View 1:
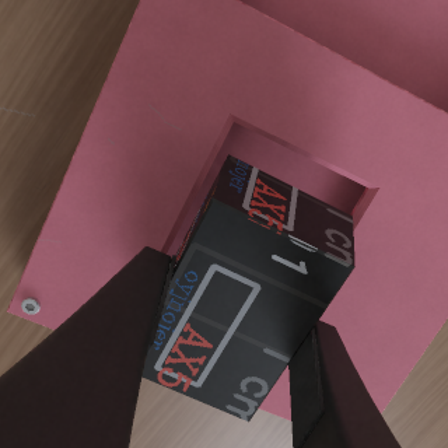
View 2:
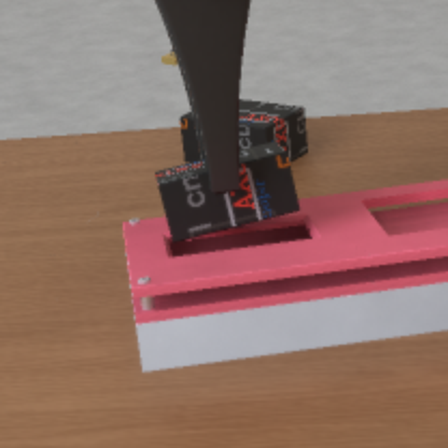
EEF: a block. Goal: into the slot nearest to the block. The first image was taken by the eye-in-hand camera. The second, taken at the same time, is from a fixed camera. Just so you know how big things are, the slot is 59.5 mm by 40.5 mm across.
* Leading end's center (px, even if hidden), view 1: [245, 264]
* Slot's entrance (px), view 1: [252, 249]
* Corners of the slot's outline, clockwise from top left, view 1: [233, 123], [369, 190], [269, 357], [141, 305]
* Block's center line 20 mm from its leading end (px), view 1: [234, 309]
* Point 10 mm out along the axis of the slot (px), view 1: [252, 266]
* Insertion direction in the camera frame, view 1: [-0.06, -0.38, 0.92]
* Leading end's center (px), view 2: [233, 219]
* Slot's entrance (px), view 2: [239, 234]
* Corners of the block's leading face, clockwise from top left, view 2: [170, 228], [289, 197], [299, 211], [174, 242]
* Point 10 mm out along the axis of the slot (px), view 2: [237, 211]
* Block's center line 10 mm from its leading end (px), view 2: [227, 196]
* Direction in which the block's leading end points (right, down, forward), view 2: [0.23, 0.92, 0.32]
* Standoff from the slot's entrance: 7 mm
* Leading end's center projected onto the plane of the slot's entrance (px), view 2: [235, 234]
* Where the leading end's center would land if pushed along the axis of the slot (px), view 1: [245, 253]
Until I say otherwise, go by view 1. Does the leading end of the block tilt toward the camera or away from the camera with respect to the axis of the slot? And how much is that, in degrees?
Toward, 5°
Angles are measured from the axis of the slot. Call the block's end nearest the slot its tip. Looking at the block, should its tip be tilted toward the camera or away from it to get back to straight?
away
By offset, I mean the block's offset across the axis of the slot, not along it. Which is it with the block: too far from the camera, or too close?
Too far from the camera, 1 mm.
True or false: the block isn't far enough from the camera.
False
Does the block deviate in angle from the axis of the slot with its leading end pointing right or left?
Right
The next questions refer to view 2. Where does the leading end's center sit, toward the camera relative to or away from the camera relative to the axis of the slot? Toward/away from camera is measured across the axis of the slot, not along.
Away
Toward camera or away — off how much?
1 mm away from the camera.
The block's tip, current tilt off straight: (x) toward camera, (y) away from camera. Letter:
x
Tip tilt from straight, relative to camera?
2° toward the camera.
